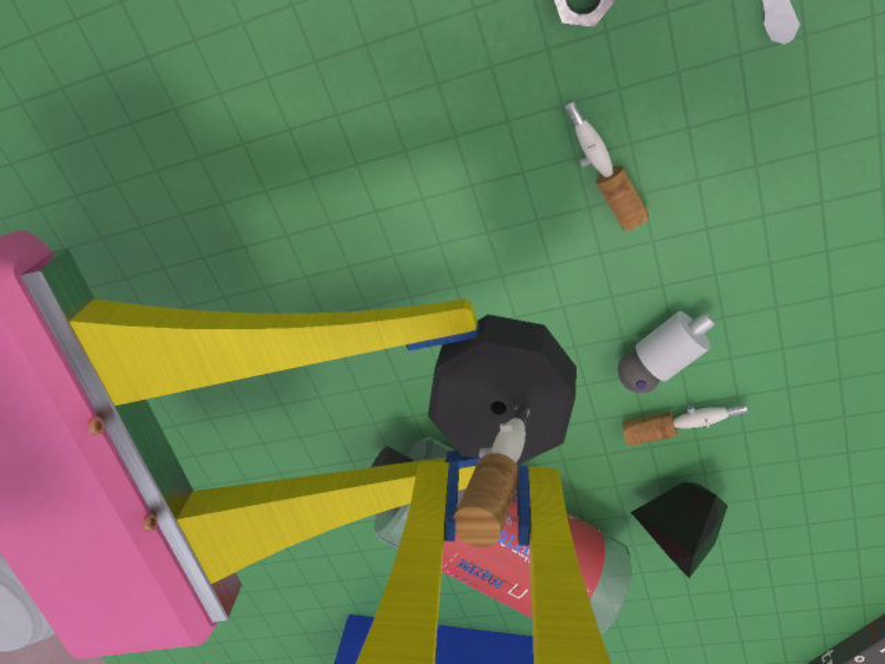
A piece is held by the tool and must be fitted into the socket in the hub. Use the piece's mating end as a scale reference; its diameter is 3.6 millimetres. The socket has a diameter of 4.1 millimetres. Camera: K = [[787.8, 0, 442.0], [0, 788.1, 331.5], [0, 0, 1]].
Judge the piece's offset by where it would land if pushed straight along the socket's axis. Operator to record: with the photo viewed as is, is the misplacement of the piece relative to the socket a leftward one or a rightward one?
Rightward
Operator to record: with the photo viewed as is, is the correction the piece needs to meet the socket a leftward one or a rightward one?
Leftward
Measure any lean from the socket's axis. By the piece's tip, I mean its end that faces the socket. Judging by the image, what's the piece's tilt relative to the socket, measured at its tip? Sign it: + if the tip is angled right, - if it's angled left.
8°
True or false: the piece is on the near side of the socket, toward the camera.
True
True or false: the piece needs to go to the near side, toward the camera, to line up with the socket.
False
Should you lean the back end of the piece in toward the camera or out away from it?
away
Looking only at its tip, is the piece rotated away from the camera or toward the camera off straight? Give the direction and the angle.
Away from the camera, 3°
